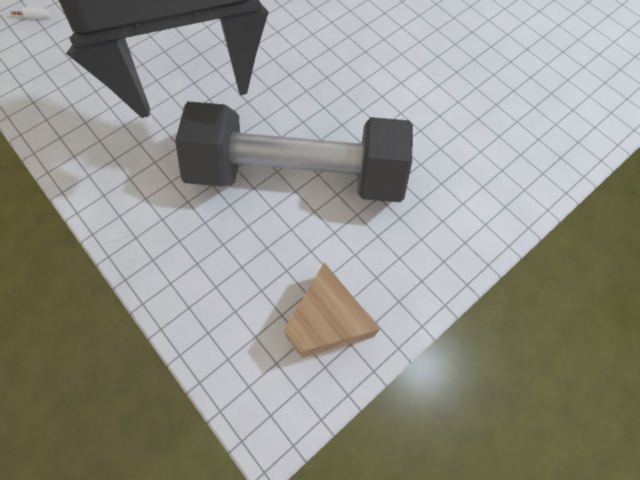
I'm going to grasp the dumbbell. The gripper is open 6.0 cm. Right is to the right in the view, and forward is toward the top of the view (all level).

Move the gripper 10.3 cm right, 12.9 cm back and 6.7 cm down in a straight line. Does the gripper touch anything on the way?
Yes
